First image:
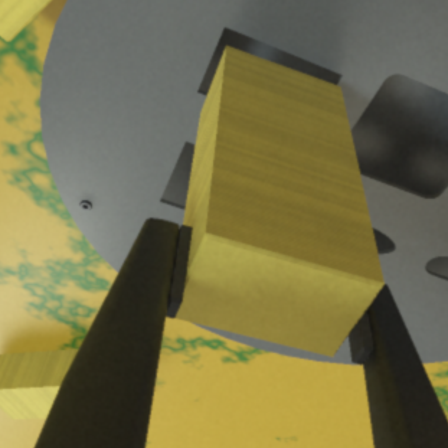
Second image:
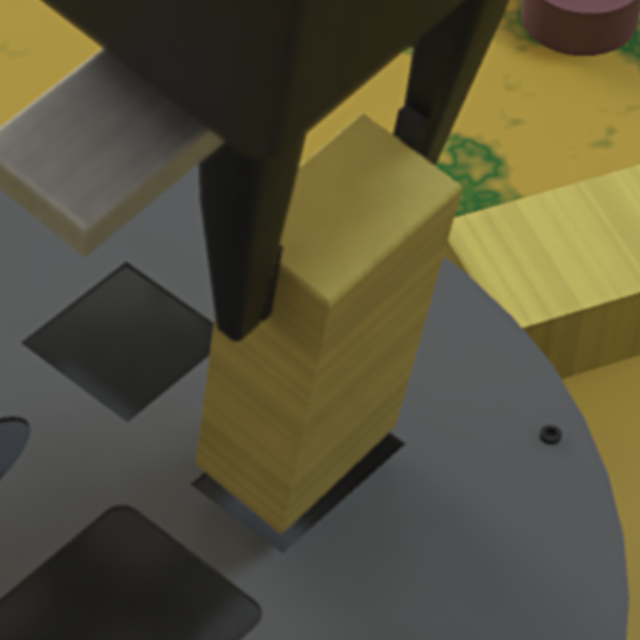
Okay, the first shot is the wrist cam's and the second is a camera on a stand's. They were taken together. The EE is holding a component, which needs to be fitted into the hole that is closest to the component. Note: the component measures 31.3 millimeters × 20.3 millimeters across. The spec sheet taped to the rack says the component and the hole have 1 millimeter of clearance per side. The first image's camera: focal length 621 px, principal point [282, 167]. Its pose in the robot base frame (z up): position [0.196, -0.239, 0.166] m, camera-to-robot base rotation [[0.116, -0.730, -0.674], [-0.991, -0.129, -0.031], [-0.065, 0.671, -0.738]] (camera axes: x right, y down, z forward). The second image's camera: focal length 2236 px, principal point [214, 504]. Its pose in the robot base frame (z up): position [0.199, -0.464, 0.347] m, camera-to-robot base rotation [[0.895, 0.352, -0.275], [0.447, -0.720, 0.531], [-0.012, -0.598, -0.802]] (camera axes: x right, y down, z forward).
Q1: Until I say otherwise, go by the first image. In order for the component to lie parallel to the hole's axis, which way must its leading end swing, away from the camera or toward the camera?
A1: toward
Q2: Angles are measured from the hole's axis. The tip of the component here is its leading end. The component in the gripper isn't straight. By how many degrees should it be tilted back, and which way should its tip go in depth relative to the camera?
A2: 7.8°, tip toward the camera
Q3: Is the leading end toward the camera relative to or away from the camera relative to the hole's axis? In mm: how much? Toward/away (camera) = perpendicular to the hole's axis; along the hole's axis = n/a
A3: away, 0.2 mm
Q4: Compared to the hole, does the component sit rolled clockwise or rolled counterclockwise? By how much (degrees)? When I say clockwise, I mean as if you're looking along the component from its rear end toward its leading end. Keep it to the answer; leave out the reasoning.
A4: counterclockwise, 1.3 degrees
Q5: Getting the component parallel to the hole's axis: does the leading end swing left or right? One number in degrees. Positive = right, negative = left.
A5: +4.3
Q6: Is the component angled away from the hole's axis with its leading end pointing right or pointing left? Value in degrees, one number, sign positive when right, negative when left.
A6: -4.3
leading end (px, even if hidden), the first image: [270, 98]
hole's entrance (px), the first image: [268, 84]
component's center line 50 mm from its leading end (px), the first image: [273, 222]
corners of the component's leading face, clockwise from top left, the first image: [227, 47], [337, 87], [308, 144], [203, 110]
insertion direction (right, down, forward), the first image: [0.06, -0.67, 0.74]
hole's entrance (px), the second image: [298, 463]
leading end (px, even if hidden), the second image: [296, 445]
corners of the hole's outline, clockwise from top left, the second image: [190, 484], [314, 379], [406, 443], [282, 553]
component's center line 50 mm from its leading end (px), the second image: [329, 284]
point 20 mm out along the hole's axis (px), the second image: [301, 393]
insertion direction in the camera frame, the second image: [0.01, 0.60, 0.80]
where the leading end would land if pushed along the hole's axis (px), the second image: [295, 467]
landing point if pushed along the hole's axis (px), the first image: [271, 85]
